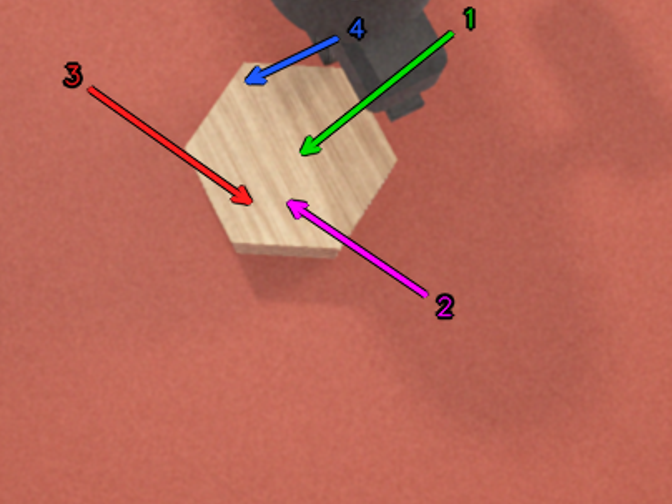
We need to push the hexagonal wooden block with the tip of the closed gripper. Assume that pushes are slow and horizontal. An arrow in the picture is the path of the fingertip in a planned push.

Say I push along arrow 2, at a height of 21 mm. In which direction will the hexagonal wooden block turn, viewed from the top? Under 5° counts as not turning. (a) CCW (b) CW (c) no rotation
b
